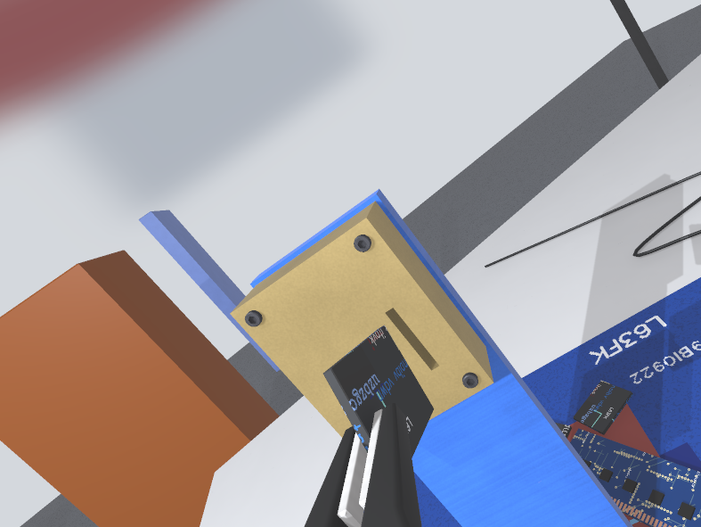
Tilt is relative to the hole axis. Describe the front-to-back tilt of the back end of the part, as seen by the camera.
Leaning toward the camera
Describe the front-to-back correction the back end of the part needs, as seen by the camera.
Leaning away from the camera
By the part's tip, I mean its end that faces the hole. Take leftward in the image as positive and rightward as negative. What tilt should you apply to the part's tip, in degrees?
13°
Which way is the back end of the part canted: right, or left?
It's canted left.
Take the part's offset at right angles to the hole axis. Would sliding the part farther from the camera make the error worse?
No
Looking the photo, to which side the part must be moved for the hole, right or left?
Right
